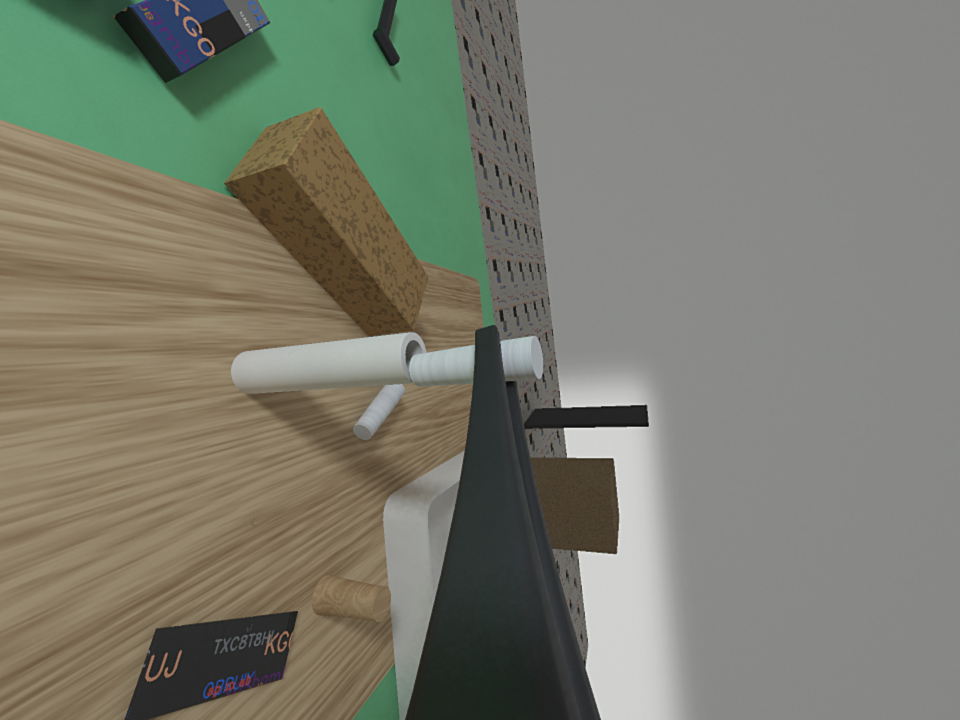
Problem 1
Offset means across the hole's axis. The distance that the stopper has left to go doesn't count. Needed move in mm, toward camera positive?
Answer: -3.0 mm

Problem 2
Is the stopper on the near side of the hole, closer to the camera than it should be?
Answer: Yes

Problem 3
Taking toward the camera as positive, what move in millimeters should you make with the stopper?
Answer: -3.0 mm

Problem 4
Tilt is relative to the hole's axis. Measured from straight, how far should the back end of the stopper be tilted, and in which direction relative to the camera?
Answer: 2°, away from the camera

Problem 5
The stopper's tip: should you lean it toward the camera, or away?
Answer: toward

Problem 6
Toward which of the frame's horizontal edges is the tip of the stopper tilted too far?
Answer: Toward the bottom edge

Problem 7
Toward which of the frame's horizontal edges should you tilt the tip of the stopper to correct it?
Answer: Toward the top edge

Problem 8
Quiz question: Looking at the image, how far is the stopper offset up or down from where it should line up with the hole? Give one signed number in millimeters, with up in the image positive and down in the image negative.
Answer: -4.7 mm

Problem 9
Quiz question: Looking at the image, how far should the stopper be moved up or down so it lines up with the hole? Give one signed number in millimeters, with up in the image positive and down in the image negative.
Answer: +4.7 mm

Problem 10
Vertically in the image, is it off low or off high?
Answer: Low
